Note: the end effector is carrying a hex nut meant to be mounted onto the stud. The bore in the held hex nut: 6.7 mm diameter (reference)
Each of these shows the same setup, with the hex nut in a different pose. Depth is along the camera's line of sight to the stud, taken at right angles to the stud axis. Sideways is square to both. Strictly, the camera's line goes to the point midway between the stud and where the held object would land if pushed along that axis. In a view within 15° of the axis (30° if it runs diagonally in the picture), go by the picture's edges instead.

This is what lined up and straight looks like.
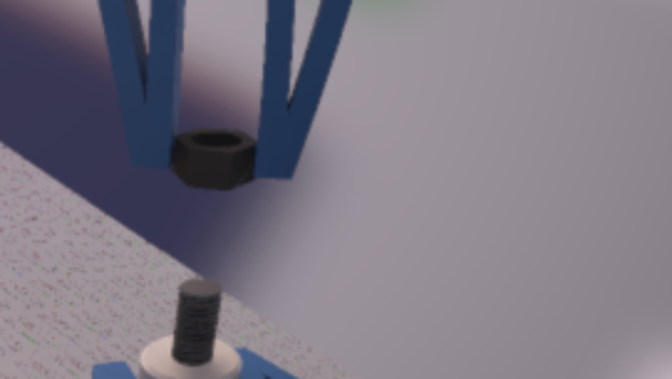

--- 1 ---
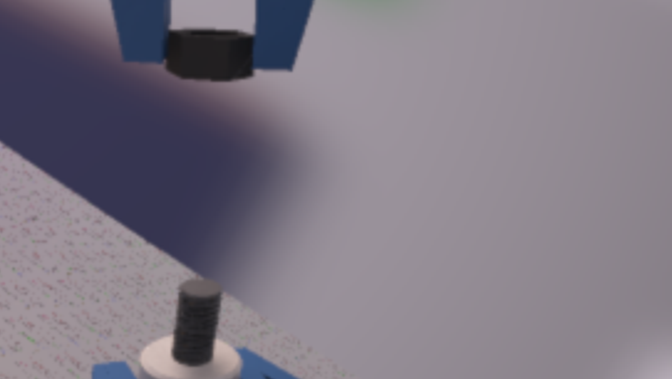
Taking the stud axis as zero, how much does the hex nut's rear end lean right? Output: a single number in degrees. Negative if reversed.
+0.6

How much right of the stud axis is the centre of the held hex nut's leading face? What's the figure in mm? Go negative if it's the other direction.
-1.5
